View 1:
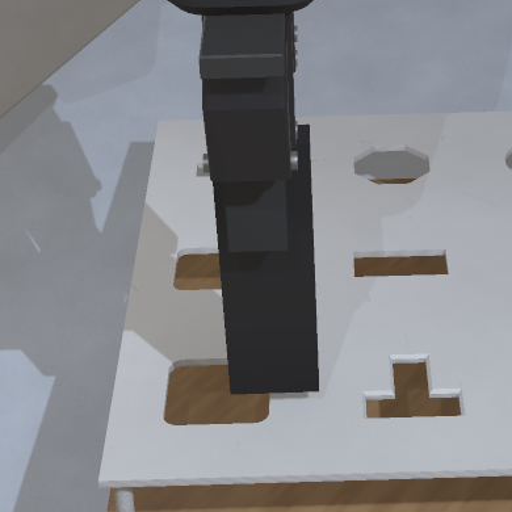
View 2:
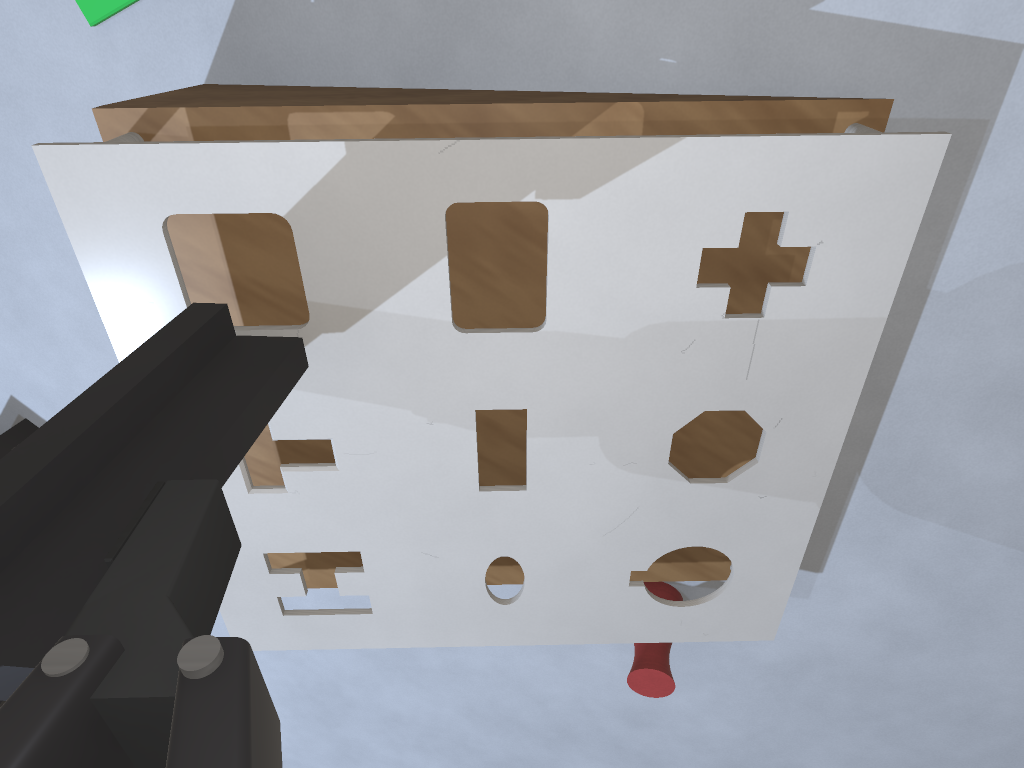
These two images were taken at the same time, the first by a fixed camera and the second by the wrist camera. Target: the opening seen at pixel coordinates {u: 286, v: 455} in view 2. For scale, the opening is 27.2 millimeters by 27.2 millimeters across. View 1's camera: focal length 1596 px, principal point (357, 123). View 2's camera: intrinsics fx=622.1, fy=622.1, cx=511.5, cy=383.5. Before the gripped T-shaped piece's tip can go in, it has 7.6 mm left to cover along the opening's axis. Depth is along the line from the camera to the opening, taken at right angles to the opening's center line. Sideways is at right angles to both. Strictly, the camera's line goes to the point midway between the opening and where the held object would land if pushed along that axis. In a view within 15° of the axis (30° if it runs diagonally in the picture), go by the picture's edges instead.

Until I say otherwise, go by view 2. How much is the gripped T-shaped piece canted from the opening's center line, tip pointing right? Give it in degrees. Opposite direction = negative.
5
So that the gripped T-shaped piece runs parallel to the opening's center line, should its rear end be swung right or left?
right
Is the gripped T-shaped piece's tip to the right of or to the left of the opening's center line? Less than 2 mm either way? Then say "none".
left
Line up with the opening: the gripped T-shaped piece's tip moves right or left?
right
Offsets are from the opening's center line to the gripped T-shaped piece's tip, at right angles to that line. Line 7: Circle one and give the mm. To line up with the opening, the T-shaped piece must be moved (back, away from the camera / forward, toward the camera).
Back, away from the camera, 35 mm
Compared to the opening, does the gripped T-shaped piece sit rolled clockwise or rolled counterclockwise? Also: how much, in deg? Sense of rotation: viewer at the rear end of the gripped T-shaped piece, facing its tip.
0°
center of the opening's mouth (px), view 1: (411, 384)
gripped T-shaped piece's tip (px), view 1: (275, 362)
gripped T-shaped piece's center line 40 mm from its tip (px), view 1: (268, 257)
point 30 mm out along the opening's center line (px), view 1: (411, 301)
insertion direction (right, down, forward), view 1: [0.01, 0.87, 0.49]
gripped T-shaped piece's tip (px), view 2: (256, 350)
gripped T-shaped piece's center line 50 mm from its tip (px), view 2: (135, 485)
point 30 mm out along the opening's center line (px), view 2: (252, 531)
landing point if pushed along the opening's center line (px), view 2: (266, 336)
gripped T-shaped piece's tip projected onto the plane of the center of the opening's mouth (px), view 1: (276, 382)
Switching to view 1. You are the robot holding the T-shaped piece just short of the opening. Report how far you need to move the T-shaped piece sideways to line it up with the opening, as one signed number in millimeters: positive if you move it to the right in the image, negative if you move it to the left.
+40 mm
